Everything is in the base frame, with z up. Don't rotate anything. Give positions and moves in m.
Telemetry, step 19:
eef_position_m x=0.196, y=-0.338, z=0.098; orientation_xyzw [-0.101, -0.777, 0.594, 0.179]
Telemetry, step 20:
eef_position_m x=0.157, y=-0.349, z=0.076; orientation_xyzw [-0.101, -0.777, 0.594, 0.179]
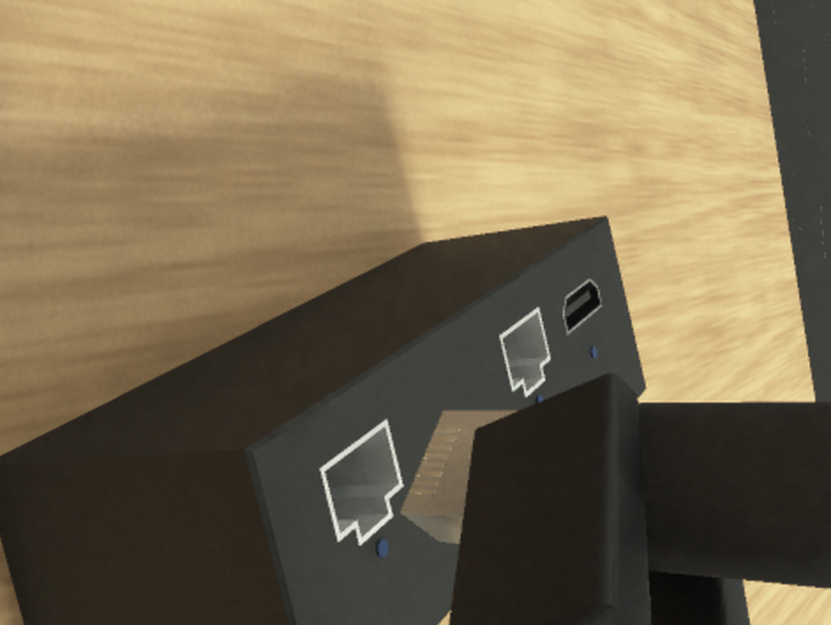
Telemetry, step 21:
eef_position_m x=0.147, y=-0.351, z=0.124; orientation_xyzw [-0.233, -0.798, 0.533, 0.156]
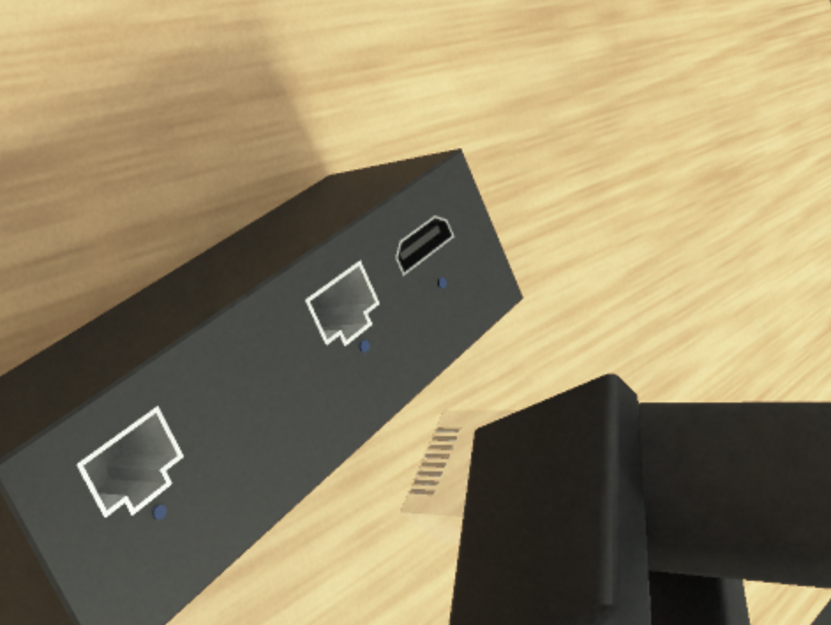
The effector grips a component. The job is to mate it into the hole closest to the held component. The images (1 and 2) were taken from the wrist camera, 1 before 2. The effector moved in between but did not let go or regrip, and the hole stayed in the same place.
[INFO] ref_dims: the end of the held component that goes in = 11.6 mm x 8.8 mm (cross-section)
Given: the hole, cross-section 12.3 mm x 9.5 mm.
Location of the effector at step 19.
x=0.196, y=-0.338, z=0.098

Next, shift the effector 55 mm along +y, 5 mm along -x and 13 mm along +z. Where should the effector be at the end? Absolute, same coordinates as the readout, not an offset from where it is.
x=0.142, y=-0.296, z=0.137

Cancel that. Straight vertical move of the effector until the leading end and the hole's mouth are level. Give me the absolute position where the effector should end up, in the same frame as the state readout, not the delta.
x=0.147, y=-0.351, z=0.063

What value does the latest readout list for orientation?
[-0.233, -0.798, 0.533, 0.156]
